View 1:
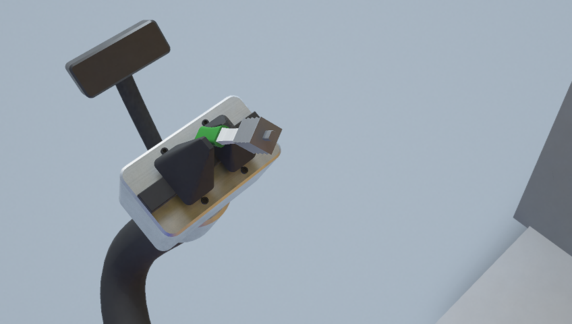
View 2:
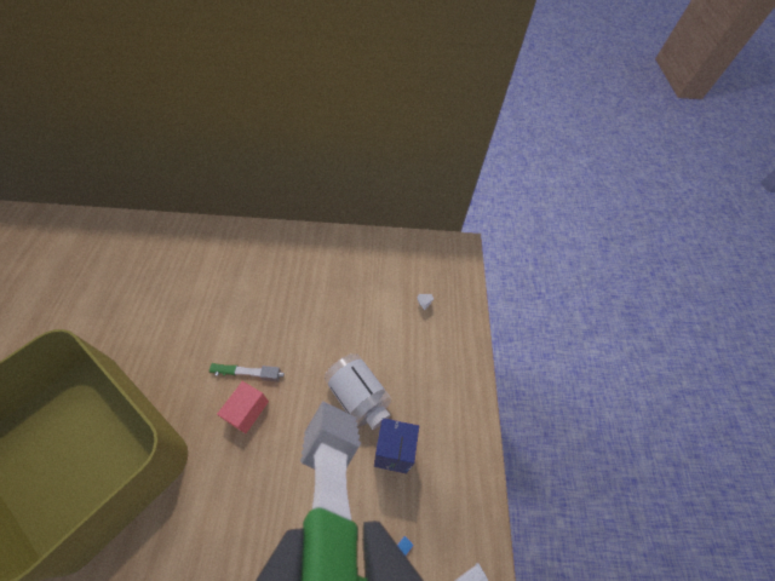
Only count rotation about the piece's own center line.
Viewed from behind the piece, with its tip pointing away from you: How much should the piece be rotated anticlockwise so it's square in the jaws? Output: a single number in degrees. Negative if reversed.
30.6
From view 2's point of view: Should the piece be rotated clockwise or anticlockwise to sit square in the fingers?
Anticlockwise
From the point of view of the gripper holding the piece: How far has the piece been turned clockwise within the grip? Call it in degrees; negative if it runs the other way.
30.6
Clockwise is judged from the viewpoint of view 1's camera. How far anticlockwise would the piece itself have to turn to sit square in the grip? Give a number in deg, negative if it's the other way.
-30.6
